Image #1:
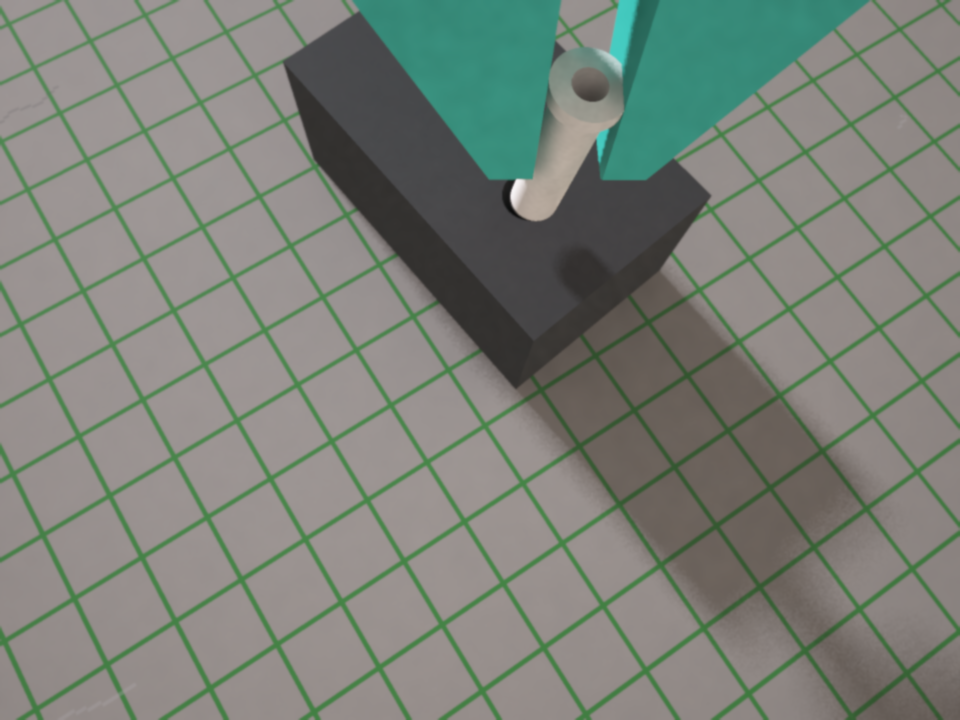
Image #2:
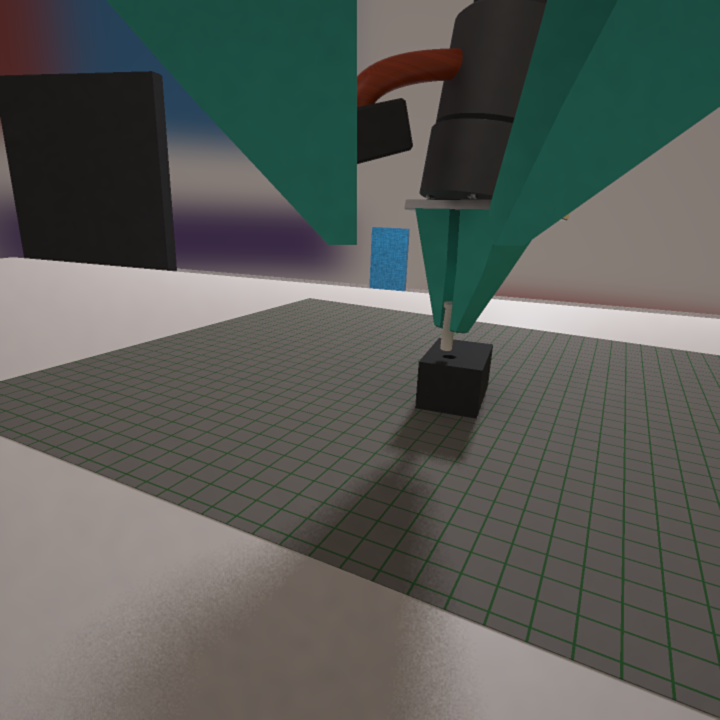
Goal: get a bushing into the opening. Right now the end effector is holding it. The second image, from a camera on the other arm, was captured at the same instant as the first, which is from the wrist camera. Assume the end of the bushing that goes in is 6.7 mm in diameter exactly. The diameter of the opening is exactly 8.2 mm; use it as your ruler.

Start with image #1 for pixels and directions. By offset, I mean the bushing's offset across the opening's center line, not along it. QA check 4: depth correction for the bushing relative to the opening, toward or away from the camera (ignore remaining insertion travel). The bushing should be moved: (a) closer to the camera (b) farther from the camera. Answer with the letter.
b
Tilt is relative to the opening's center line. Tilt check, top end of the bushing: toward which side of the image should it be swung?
Left
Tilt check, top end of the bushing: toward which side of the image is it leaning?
Right
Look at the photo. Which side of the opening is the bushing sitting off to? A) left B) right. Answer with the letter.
B
